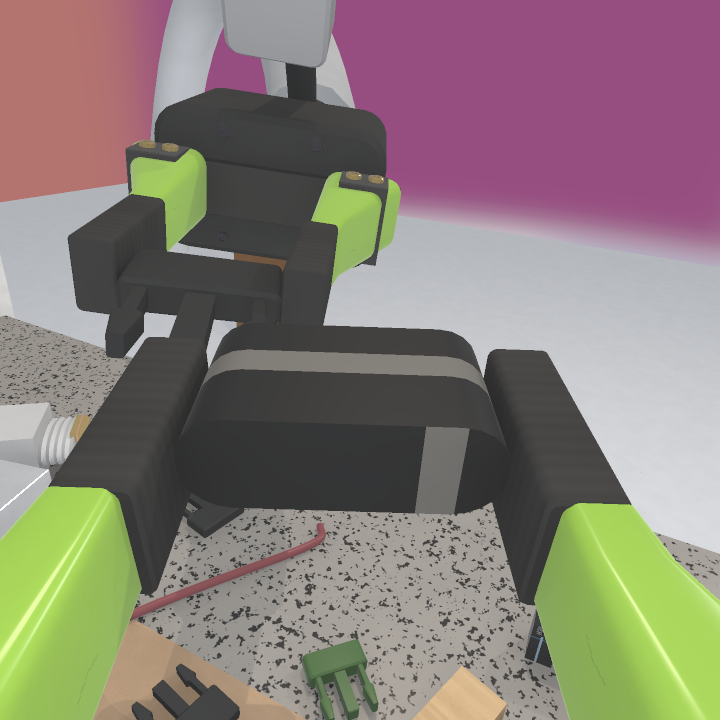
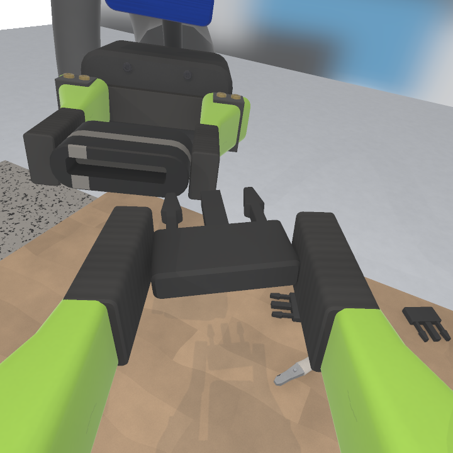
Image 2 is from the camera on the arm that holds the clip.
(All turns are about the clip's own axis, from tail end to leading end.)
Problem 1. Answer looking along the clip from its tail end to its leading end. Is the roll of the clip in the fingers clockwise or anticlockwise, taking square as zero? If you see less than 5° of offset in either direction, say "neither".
neither
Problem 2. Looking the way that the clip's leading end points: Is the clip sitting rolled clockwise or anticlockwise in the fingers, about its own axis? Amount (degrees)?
anticlockwise, 2°
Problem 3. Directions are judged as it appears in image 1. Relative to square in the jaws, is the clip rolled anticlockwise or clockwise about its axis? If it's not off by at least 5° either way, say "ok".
ok
